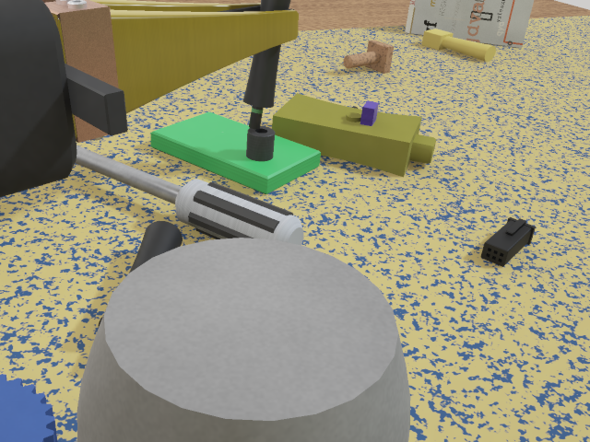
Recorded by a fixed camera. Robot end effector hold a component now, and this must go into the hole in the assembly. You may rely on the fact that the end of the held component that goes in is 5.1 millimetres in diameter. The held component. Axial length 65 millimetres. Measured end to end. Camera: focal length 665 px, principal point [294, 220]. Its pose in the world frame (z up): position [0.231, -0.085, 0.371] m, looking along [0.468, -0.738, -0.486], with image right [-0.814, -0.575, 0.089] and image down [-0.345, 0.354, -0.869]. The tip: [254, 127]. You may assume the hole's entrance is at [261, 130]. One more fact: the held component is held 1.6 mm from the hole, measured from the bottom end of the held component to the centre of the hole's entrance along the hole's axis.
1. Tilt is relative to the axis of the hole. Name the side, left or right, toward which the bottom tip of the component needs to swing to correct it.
right
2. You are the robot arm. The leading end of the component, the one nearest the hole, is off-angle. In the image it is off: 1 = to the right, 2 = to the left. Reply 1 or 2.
2
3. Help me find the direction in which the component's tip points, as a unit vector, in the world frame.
[0.02, 0.14, -0.99]
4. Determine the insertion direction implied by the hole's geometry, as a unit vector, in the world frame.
[0.00, 0.00, -1.00]
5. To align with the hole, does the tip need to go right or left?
Right
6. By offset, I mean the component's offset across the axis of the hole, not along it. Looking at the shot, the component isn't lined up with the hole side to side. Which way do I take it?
Right
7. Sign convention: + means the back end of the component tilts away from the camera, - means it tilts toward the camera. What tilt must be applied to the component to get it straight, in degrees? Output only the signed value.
-6
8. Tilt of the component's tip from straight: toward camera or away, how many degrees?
Toward, 6°
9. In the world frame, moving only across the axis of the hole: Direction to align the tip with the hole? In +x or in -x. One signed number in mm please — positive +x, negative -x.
-2
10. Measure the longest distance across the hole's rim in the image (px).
13 px
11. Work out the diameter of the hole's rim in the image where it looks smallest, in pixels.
5 px
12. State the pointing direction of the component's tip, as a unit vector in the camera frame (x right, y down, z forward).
[-0.19, 0.90, 0.39]
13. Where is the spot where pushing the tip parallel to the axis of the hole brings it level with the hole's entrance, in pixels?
[254, 130]
